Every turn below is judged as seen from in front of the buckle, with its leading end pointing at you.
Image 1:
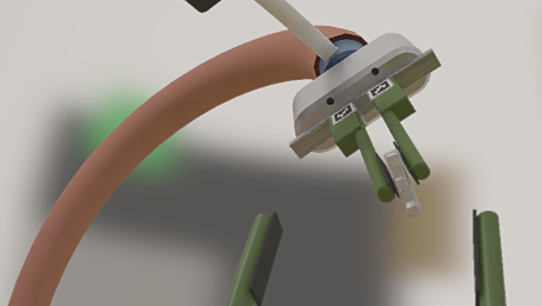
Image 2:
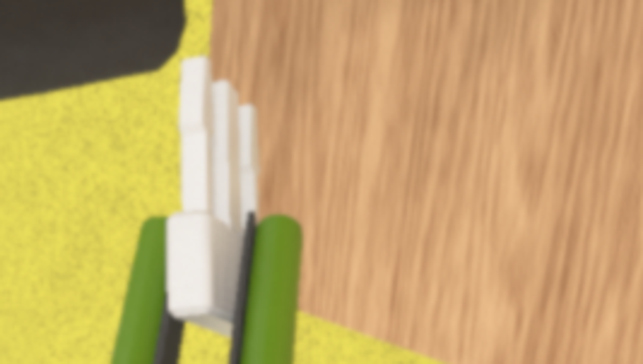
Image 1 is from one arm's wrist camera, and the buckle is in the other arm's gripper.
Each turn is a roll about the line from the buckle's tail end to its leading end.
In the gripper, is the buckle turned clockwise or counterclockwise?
clockwise

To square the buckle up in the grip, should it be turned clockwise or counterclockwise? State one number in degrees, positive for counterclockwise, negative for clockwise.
12
